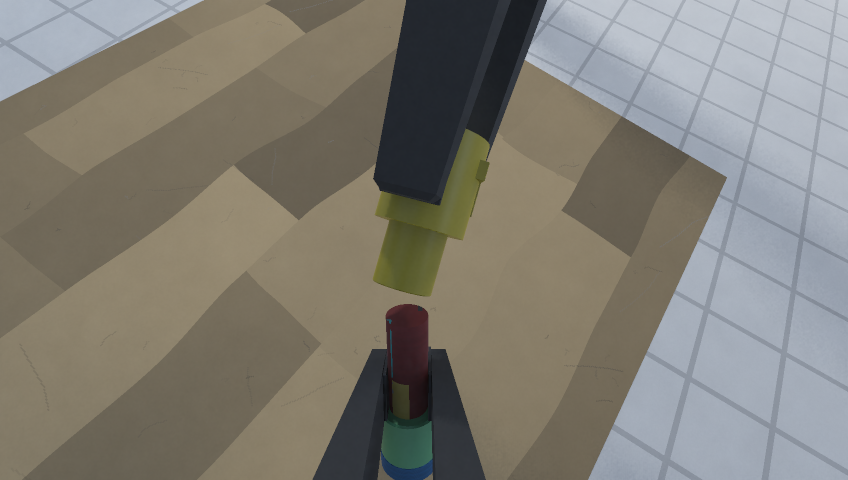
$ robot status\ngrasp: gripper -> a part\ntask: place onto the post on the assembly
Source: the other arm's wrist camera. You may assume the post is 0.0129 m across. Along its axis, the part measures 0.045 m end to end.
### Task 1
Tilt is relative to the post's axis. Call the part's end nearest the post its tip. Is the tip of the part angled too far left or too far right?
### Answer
Too far left
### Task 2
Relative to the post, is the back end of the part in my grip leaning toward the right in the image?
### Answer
Yes
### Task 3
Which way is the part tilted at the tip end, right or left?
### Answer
Left
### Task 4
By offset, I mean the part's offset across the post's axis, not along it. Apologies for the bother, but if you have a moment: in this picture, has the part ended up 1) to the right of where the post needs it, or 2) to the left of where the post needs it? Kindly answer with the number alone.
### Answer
2
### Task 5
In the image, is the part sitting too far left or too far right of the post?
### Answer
Left
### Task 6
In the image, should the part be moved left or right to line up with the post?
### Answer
Right
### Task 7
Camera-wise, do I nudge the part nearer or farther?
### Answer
farther
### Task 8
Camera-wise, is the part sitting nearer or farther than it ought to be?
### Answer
nearer
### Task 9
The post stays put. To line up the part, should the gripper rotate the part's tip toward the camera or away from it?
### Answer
Rotate the tip 23° away from the camera.
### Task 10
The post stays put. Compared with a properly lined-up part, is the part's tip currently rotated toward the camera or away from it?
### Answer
The tip is rotated 23° toward the camera.
